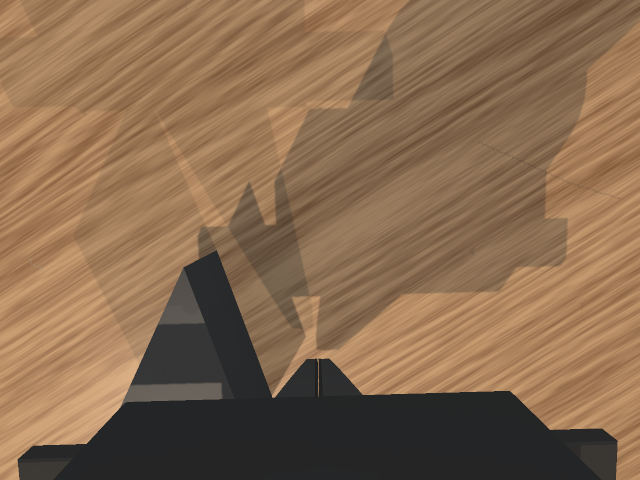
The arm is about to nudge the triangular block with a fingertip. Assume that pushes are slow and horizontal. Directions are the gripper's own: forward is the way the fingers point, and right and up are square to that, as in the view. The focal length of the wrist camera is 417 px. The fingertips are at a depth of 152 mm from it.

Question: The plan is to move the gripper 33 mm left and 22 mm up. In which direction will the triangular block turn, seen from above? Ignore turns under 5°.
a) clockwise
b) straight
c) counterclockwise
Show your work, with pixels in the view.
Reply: The push goes from [318, 366] to [224, 310].
In the view, it goes mostly left.
The center of mass is at [199, 367]. Projected to the push's height, it's at [207, 355].
The push's line passes above the center of mass.
Pushing left, above the center of mass, turns it counterclockwise.
Answer: c
